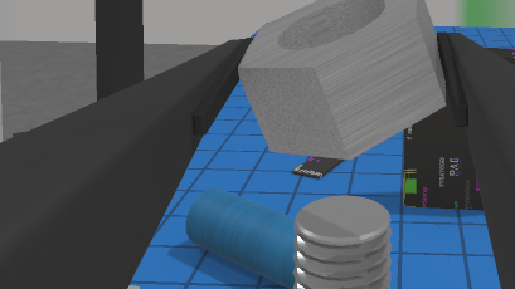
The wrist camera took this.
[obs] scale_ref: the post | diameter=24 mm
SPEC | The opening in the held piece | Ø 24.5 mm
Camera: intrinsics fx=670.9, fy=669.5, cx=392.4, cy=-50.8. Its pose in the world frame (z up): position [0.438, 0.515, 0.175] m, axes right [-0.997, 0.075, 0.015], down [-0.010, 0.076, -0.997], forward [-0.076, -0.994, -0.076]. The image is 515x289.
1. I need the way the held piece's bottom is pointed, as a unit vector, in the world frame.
[-0.34, -0.15, -0.93]

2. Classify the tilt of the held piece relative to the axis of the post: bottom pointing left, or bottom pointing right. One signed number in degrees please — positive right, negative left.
20

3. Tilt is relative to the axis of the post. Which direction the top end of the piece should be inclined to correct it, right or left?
It should be inclined to the right.

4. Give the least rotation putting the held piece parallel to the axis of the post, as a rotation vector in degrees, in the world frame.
[9, -20, 0]

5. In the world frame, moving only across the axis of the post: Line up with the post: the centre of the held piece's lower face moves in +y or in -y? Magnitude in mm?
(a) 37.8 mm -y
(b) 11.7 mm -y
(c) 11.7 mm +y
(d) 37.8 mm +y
b

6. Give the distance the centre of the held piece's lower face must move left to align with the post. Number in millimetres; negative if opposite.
4.2

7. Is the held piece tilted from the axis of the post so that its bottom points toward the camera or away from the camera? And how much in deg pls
away, 9°

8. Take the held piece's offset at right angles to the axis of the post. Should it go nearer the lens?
No

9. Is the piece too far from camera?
No
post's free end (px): (343, 215)
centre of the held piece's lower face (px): (362, 103)
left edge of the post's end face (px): (298, 215)
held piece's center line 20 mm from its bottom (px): (332, 23)
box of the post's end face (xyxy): [298, 195, 387, 237]
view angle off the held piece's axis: 65°
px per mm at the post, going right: 4.1
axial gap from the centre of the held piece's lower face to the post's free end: 31.3 mm
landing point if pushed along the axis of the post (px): (360, 239)
